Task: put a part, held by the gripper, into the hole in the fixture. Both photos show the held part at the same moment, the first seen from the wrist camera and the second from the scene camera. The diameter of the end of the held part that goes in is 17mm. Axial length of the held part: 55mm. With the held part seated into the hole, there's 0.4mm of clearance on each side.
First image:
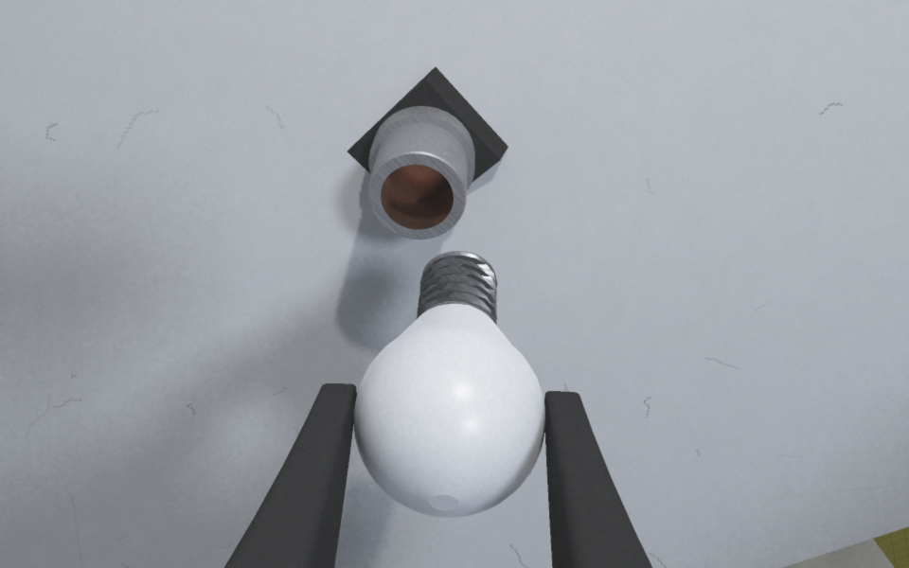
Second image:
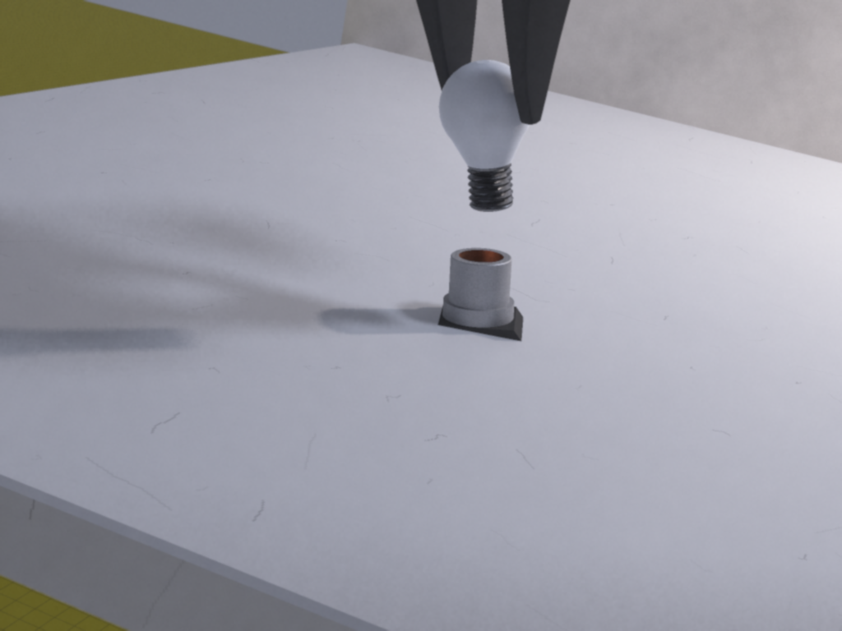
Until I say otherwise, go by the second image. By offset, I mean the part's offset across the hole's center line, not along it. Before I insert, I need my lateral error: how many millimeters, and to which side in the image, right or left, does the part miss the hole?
2.8 mm, right
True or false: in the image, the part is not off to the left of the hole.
True
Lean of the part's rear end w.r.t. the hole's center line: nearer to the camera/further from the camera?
nearer
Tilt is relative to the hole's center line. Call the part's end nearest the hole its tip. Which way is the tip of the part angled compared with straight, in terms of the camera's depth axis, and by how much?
Away from the camera, 5°
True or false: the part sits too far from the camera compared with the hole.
False
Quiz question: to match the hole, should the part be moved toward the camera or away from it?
Away from it
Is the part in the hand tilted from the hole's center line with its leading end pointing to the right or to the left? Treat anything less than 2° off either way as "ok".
right
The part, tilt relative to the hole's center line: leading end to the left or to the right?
right
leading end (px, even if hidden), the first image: (459, 277)
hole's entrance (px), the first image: (417, 197)
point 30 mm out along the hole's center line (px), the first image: (406, 265)
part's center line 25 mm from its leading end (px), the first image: (453, 364)
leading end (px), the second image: (491, 205)
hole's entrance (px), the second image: (481, 256)
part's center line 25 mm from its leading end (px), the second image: (487, 141)
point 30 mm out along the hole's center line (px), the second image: (485, 181)
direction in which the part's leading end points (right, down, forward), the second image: [0.08, 0.92, 0.39]
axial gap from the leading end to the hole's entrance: 23.8 mm
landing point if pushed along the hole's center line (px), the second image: (487, 265)
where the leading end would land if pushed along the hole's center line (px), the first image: (461, 224)
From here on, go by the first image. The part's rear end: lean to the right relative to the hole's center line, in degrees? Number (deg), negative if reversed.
-1
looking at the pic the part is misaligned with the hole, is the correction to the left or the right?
to the left
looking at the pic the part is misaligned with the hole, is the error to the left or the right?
to the right
